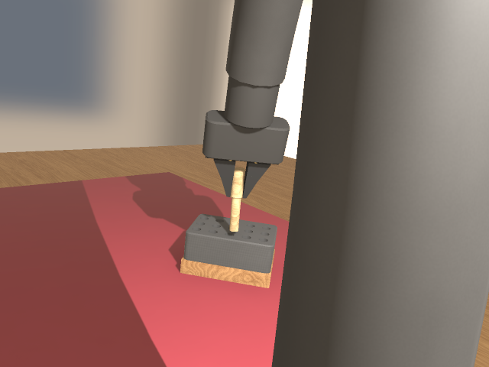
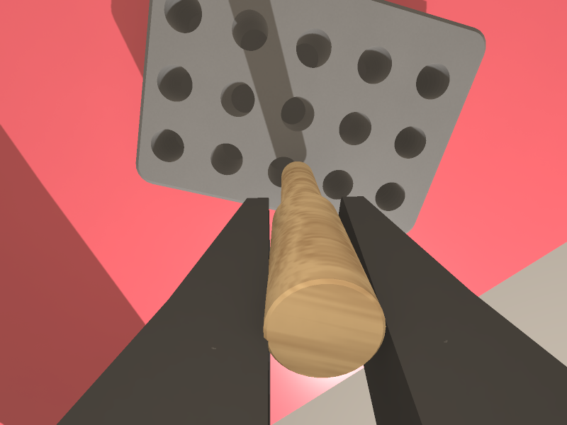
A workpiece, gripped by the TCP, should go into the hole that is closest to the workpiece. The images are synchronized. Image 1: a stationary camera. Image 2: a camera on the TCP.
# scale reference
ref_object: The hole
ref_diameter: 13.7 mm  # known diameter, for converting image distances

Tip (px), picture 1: (233, 230)
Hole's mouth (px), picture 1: (229, 234)
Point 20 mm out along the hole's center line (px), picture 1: (231, 221)
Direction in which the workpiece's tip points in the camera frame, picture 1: [-0.08, 0.96, 0.26]
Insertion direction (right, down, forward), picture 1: [-0.12, 0.96, 0.25]
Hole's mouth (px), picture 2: (283, 172)
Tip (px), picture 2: (297, 177)
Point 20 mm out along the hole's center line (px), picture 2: (285, 184)
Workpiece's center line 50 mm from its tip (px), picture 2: (305, 221)
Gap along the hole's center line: 7 mm
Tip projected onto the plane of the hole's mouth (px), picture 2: (296, 173)
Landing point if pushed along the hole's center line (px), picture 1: (233, 234)
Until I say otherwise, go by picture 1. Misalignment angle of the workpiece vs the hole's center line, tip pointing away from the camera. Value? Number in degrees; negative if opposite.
0
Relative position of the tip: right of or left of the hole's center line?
Right
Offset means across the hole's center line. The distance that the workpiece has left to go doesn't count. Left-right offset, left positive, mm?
-6 mm
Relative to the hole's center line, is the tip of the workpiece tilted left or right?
Right
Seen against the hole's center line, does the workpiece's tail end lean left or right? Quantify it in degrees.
Left, 2°
